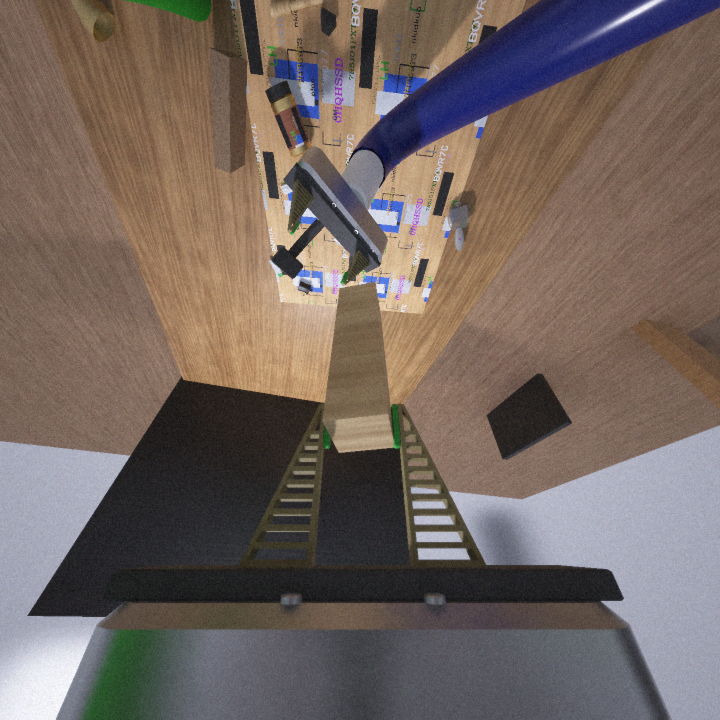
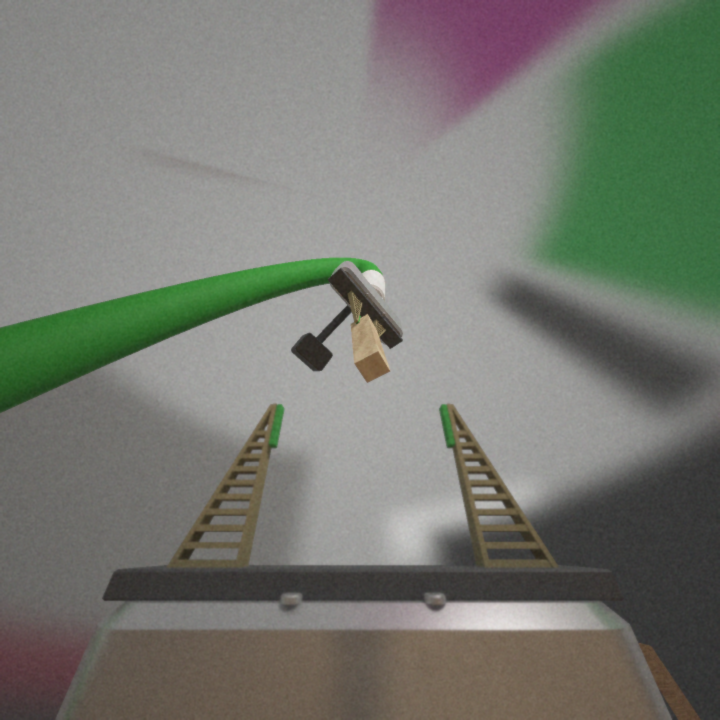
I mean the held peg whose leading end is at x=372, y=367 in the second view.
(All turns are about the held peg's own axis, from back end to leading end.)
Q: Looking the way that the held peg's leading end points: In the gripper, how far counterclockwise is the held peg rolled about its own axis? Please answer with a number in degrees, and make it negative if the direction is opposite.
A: 11.2

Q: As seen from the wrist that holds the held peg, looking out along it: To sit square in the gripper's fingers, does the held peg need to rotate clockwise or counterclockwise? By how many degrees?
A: 11.2 deg clockwise

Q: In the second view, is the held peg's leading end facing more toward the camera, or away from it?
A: Toward

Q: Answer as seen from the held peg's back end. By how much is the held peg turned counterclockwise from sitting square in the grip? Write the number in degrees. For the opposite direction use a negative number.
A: 11.2
